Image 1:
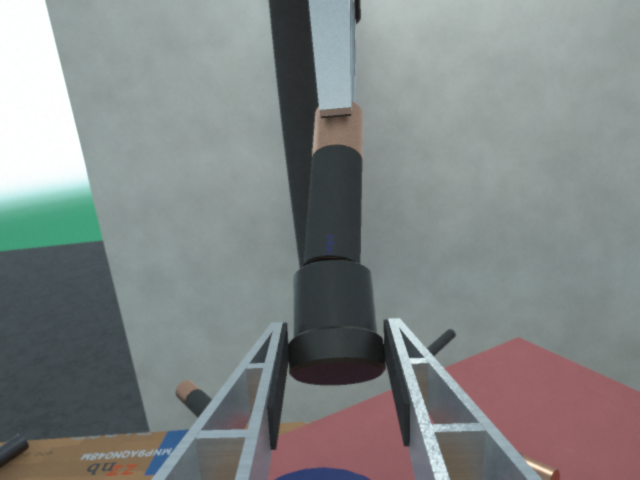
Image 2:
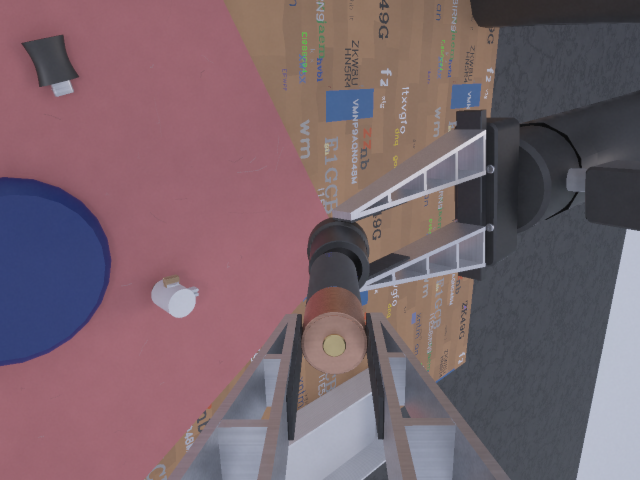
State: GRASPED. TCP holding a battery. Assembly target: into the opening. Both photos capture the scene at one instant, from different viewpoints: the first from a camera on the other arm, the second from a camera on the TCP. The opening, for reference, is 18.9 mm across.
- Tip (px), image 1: (331, 269)
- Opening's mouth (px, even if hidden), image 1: (332, 277)
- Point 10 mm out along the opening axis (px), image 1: (330, 248)
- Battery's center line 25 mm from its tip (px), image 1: (335, 203)
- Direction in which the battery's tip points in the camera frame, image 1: [-0.05, 0.88, -0.48]
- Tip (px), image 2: (333, 273)
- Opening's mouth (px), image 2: (339, 269)
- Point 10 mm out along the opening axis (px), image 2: (339, 279)
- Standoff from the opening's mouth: 3.9 mm
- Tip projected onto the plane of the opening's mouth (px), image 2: (333, 270)
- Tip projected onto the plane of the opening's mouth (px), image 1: (332, 280)
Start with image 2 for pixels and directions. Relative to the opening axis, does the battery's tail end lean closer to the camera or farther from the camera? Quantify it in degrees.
5.3° closer
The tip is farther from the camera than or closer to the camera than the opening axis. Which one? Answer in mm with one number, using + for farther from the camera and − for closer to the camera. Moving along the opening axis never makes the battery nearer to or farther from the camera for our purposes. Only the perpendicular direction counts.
0.1
